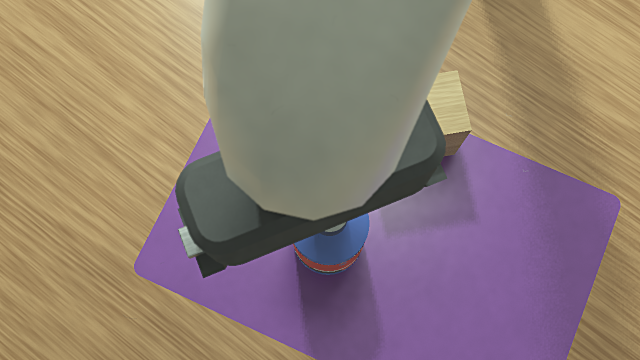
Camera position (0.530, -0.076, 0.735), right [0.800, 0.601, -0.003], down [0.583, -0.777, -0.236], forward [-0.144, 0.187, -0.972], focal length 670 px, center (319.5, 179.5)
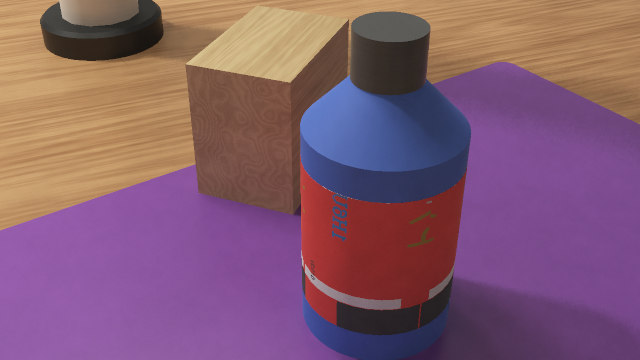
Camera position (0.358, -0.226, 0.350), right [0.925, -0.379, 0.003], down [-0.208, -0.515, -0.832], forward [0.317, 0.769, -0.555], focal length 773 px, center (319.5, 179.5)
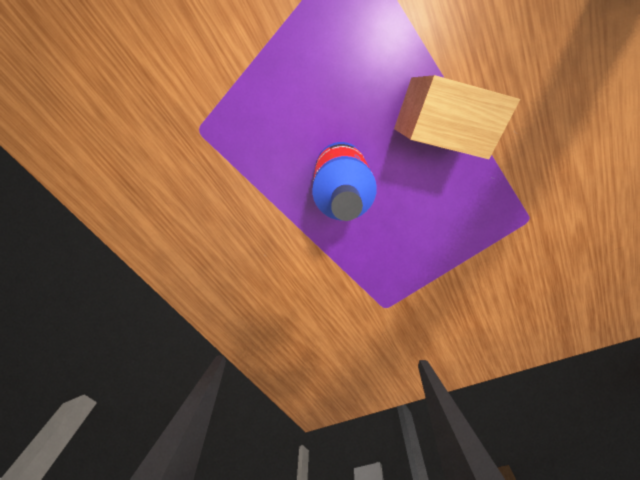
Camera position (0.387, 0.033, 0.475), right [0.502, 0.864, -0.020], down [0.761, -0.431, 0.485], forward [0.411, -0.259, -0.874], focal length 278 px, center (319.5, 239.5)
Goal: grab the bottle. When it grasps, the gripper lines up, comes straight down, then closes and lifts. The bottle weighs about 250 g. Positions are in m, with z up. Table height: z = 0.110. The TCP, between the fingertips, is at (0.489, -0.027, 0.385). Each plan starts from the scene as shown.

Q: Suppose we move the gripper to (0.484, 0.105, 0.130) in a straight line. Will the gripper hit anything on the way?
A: Yes

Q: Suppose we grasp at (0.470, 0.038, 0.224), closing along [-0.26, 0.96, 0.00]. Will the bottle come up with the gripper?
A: No.

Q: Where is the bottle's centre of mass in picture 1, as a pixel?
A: (328, 230)

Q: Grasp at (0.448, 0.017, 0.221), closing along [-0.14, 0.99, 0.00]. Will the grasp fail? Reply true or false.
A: true

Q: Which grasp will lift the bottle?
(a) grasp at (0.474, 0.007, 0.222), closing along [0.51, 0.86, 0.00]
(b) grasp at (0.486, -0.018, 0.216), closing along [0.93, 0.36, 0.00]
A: (a)

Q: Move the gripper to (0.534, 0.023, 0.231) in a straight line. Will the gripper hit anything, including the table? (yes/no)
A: no

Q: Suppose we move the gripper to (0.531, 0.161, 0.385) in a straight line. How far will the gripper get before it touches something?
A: All the way

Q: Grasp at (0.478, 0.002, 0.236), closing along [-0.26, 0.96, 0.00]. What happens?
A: It's held firmly, and lifts cleanly.

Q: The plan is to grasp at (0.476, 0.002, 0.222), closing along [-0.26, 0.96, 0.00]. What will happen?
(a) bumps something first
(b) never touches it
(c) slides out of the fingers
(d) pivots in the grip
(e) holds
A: e

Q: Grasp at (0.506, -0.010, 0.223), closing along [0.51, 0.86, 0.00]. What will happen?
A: The fingers miss it, and close on air.

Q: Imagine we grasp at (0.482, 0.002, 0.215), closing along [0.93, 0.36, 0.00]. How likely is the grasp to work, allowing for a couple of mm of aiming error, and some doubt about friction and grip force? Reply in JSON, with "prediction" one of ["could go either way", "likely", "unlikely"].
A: {"prediction": "likely"}
